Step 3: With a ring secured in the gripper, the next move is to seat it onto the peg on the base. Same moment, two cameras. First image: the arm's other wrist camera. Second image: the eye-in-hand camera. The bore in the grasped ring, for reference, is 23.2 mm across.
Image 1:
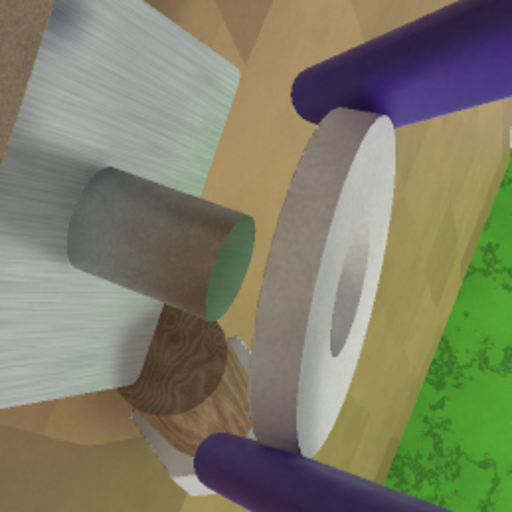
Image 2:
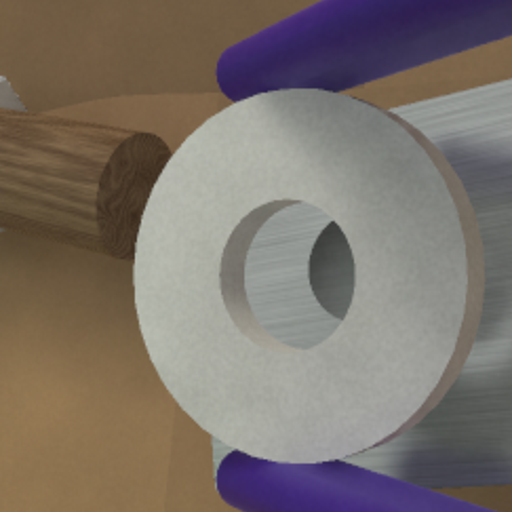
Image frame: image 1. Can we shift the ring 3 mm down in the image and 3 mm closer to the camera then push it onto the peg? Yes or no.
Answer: No. Swing the ring's back end 7 deg down in the image, pivoting on its leading end. Then make that move, and push it straight on.
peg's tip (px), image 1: (231, 268)
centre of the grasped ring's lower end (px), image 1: (306, 278)
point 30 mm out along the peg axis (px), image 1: (402, 332)
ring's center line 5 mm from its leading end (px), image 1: (335, 284)
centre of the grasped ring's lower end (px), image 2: (308, 276)
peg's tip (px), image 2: (359, 265)
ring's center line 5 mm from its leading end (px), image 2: (292, 276)
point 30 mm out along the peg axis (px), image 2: (270, 238)
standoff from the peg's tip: 12 mm
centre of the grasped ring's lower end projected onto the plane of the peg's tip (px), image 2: (340, 284)
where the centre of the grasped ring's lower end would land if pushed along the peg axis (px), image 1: (242, 255)
